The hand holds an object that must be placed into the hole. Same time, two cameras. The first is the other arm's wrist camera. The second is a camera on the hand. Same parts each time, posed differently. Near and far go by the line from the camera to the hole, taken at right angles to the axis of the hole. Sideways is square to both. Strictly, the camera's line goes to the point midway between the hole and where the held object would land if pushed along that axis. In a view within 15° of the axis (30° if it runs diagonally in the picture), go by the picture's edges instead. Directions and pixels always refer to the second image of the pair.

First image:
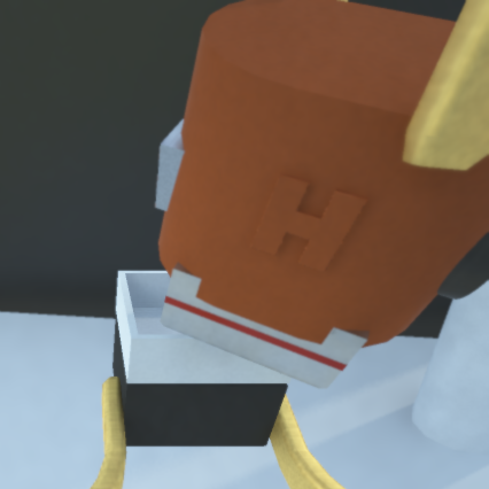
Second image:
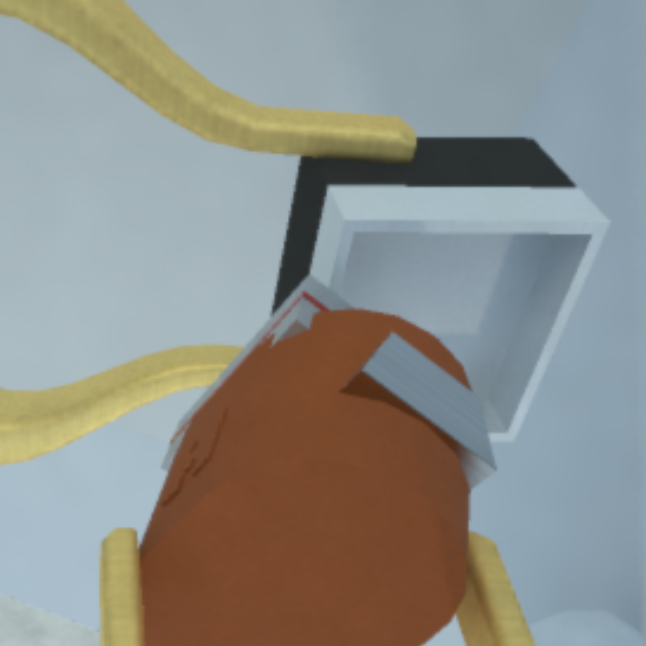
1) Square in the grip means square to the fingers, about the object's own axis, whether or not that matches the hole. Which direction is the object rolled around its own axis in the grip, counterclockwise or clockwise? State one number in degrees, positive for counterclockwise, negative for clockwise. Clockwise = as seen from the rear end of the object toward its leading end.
-29
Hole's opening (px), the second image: [437, 340]

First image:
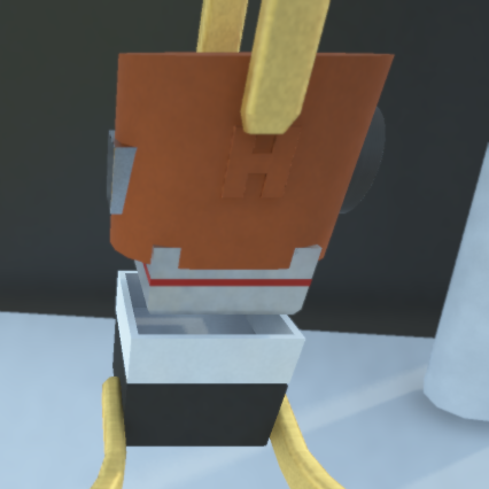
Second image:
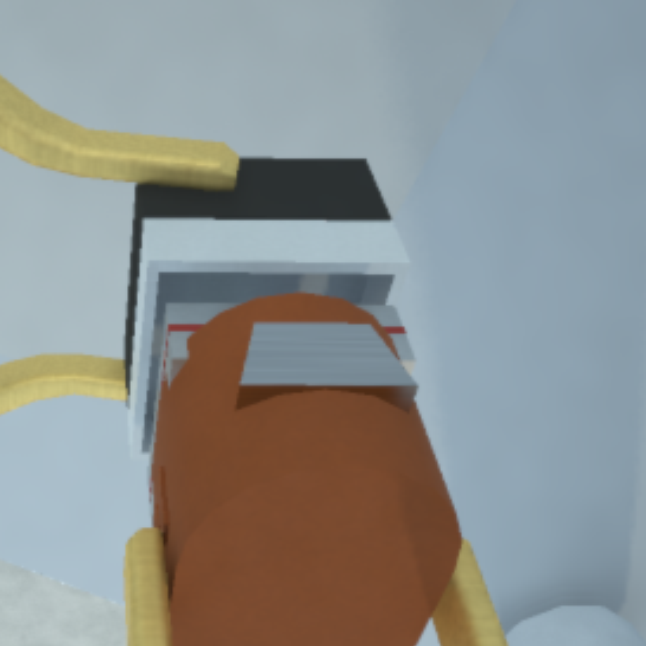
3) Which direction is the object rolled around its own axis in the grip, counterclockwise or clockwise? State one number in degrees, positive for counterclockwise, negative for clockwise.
0
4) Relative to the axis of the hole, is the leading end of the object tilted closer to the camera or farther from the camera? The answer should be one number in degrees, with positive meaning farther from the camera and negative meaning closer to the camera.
0
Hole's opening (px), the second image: [256, 371]

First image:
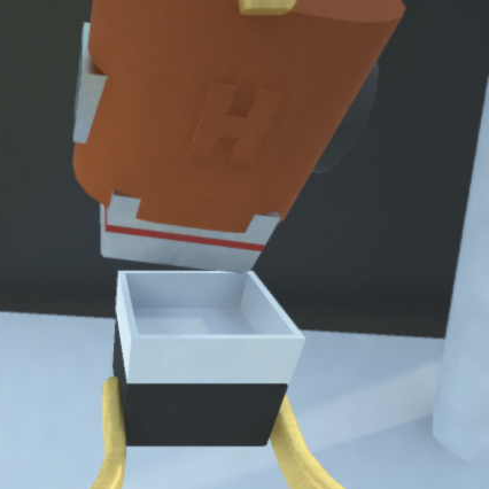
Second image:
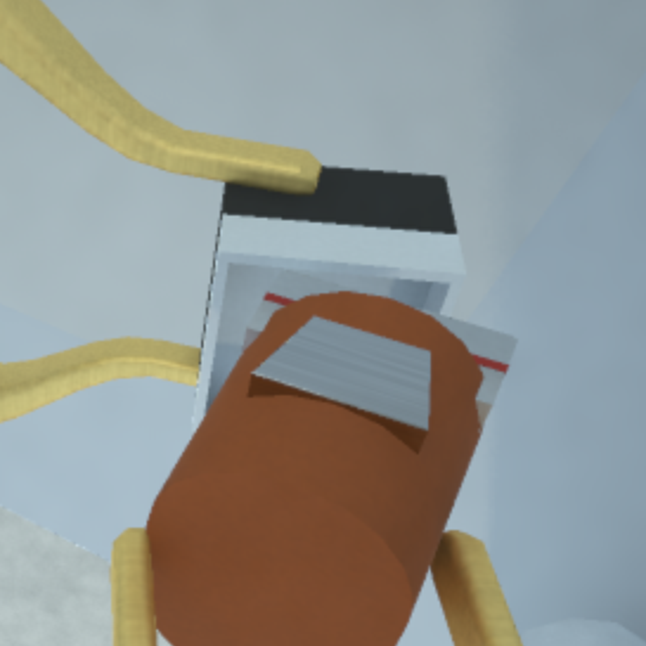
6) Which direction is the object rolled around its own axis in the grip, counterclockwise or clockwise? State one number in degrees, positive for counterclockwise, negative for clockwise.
3
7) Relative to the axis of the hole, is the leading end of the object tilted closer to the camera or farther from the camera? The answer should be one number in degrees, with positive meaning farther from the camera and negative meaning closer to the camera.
-2
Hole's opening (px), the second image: [314, 364]

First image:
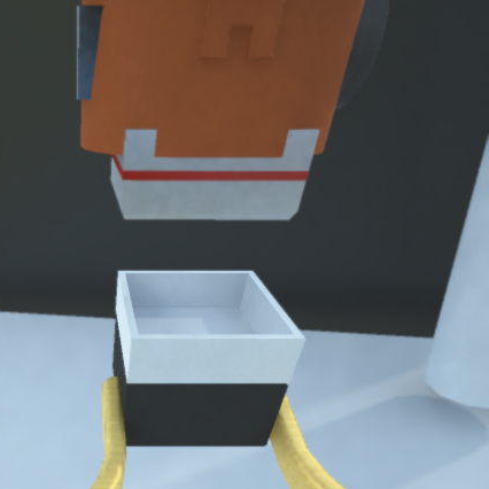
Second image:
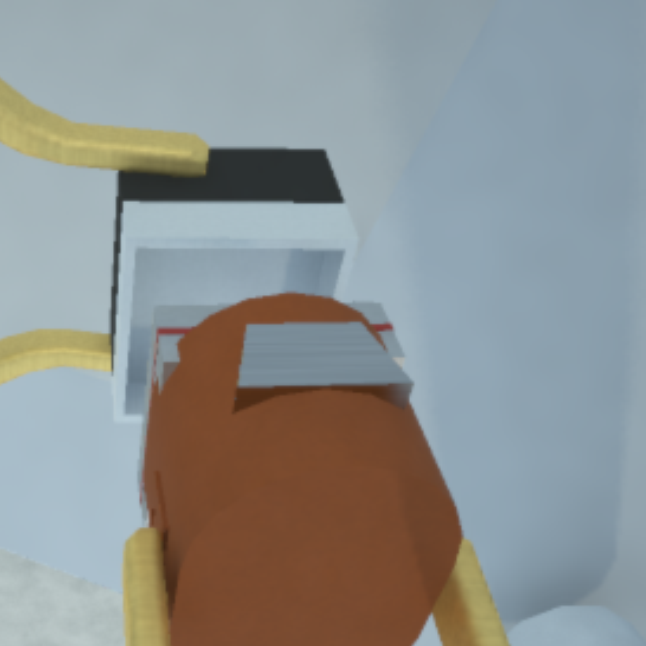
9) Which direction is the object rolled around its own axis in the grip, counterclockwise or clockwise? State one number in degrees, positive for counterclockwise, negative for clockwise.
0
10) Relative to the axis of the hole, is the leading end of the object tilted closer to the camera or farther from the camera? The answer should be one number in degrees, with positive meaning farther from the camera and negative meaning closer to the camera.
-1
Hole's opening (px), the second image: [225, 338]

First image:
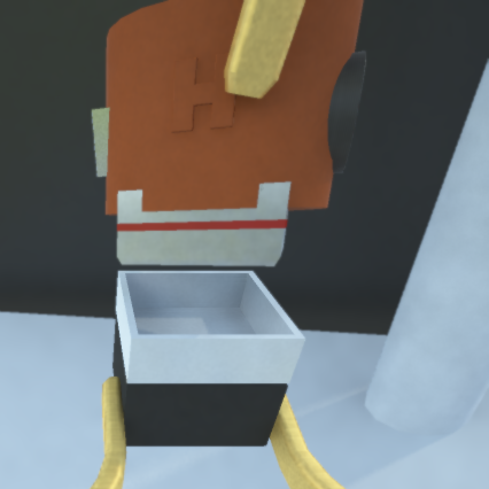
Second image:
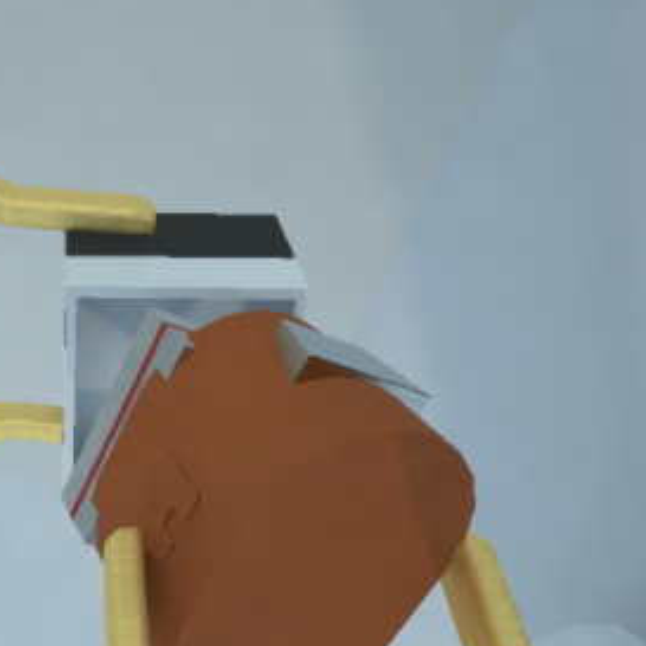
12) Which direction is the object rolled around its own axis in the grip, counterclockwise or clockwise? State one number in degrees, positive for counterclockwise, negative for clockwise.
-23
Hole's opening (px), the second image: [176, 396]
